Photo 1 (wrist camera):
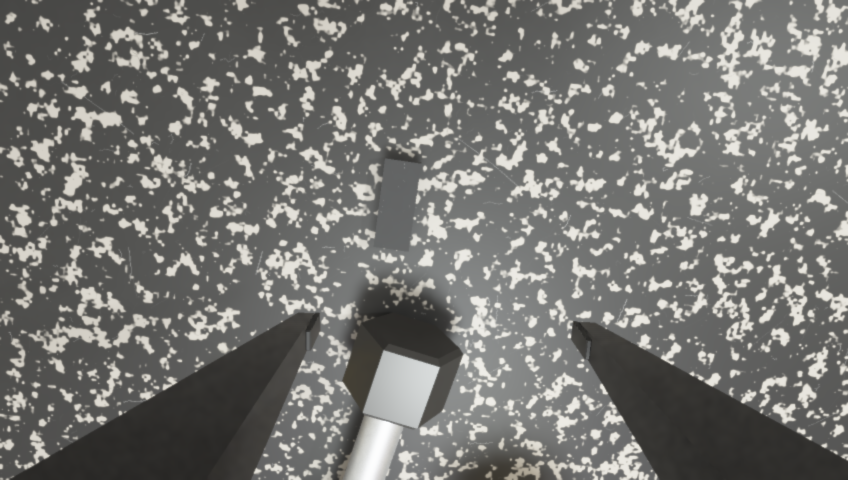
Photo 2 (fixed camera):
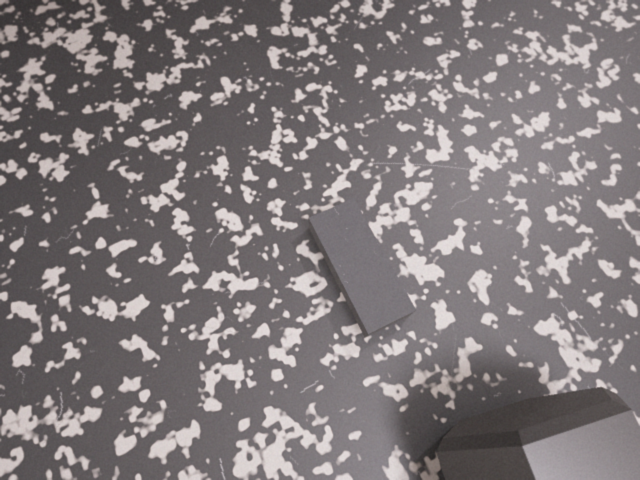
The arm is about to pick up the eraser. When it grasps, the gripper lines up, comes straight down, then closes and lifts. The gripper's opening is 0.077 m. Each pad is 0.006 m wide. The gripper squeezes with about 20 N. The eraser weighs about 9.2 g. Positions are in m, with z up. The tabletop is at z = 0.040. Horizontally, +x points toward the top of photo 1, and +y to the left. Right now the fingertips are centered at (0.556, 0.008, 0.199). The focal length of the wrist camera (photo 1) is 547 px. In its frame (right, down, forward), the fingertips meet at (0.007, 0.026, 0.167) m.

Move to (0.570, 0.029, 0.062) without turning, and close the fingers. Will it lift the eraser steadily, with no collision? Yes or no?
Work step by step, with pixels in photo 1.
Open fingertips: (325, 206) and (466, 211)
Their height above the table: 0.022 m
Way in: clear.
Between the pads: nothing. They close 0.011 m short of it.
Answer: No

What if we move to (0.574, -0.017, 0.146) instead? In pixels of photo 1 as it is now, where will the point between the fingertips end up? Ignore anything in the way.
(504, 232)

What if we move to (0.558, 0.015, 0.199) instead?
(423, 321)

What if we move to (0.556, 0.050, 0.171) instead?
(325, 297)

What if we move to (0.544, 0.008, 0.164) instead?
(441, 322)

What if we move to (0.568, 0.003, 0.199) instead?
(462, 287)

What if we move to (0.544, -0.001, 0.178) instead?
(468, 336)
